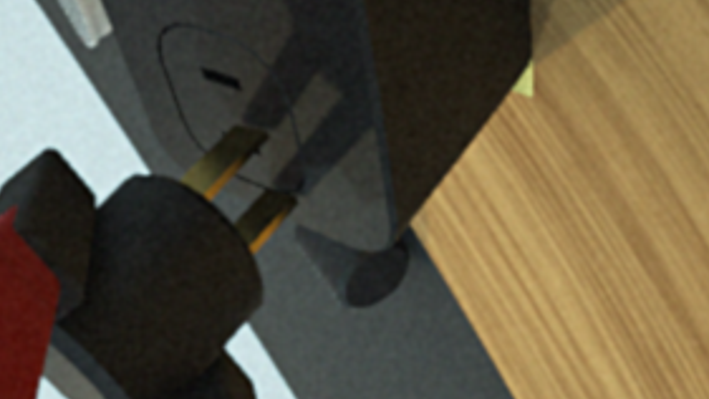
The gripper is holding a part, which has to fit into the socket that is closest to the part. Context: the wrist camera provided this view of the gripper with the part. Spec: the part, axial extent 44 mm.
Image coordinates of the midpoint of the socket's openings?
(231, 111)
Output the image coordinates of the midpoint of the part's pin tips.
(269, 163)
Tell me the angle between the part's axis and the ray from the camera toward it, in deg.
60°
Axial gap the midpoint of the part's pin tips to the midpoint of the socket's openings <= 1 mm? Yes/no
yes
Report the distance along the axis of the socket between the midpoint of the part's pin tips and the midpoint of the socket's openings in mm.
0 mm
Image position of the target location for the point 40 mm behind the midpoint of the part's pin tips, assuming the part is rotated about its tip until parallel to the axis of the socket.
(86, 355)
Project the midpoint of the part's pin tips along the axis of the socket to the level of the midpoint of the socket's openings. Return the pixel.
(270, 161)
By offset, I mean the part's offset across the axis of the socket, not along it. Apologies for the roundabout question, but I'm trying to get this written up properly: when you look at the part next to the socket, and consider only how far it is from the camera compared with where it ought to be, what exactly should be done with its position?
Move it closer to the camera
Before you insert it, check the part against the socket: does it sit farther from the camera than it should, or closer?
Farther
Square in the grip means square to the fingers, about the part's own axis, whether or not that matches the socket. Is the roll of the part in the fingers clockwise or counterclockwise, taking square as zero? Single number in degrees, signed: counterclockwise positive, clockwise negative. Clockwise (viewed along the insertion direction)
-21
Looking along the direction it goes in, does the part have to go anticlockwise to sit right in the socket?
No
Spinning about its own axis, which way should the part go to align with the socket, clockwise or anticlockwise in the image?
It should go clockwise.
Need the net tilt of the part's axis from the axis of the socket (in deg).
0°
